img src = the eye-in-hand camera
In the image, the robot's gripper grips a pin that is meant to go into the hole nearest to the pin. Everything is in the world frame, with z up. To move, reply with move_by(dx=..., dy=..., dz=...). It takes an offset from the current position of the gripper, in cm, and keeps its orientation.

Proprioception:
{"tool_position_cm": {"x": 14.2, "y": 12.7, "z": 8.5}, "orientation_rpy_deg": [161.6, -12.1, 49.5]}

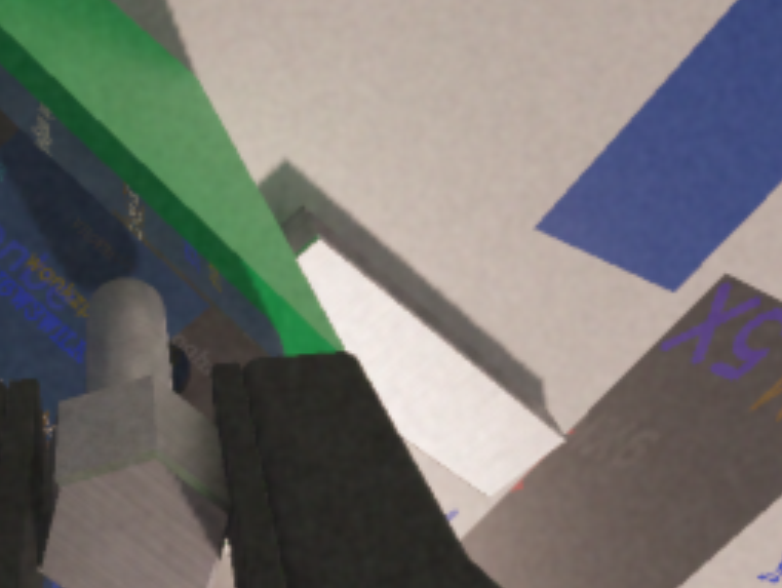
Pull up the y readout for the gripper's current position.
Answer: 12.7
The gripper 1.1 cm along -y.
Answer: move_by(dx=0.0, dy=-1.1, dz=0.0)
